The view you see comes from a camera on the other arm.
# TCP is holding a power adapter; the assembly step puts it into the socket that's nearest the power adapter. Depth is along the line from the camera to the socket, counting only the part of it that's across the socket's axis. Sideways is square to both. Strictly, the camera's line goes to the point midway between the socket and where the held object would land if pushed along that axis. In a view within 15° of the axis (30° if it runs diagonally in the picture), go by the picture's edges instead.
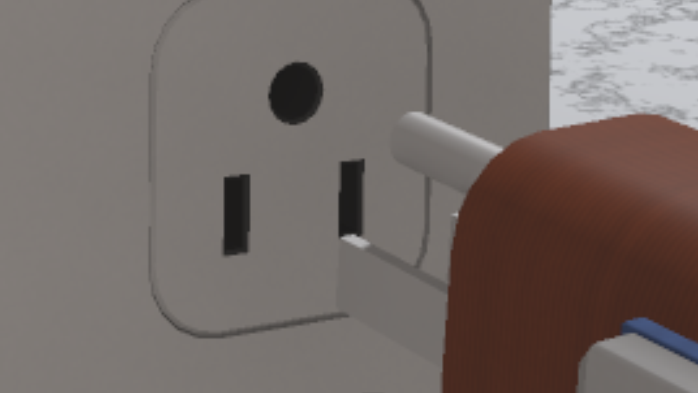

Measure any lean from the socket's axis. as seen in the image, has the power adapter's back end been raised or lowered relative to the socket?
it's been lowered.

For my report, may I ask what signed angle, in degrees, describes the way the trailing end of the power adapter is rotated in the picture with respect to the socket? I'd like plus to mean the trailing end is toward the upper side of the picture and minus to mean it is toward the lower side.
-2°

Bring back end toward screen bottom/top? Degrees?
Toward screen top, 2°

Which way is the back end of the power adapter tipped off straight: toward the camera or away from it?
The back end is tipped away from the camera.

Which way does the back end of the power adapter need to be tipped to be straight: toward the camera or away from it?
The back end needs to be tipped toward the camera.
